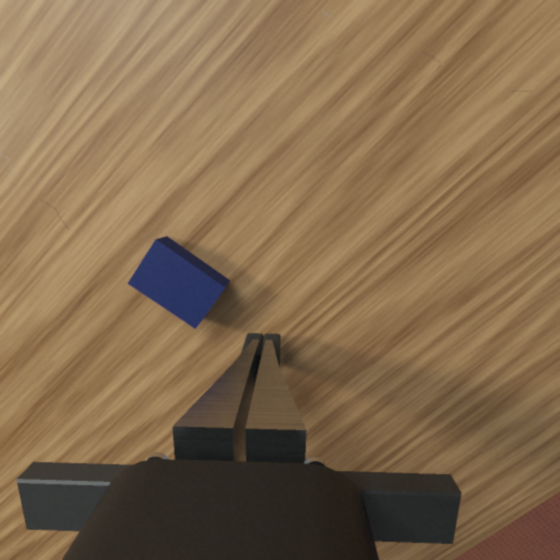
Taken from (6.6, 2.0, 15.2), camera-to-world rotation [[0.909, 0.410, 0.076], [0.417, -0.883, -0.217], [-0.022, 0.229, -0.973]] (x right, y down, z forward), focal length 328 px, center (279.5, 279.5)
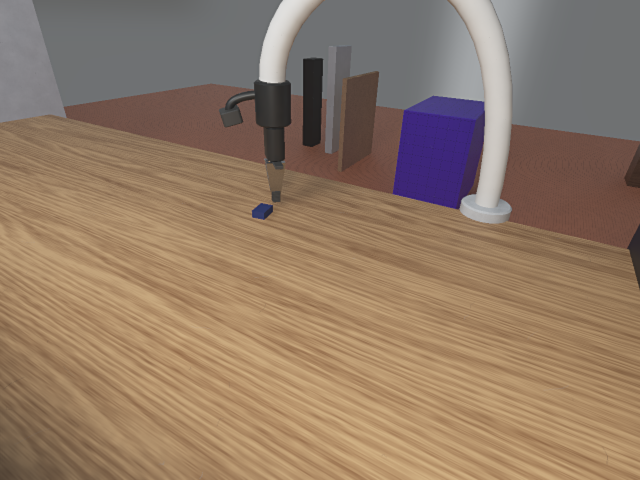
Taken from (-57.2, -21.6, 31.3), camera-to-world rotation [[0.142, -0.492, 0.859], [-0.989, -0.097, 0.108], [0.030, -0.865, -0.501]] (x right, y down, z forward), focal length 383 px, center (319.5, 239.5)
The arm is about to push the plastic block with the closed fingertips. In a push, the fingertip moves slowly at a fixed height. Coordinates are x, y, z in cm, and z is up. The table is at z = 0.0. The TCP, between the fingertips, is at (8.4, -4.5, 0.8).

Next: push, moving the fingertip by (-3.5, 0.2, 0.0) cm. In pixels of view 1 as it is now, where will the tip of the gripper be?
(197, 315)

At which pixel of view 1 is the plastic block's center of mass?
(181, 281)

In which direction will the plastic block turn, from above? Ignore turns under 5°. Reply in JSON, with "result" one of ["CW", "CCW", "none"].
{"result": "CW"}
